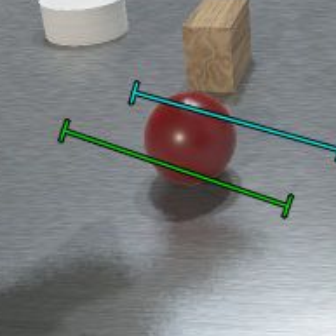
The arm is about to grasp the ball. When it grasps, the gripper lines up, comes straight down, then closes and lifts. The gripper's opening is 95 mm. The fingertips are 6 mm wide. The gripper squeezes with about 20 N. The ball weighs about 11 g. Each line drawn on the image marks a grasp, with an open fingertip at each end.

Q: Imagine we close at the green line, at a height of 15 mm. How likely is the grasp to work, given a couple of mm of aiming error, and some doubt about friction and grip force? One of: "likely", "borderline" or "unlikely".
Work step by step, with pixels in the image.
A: Open fingertips: [64, 130] and [287, 206]
Way in: clear.
The fingers overlap it by 10 mm from their tips.
They meet a corner or a slope.
That's too steep for friction to hold.
Answer: unlikely
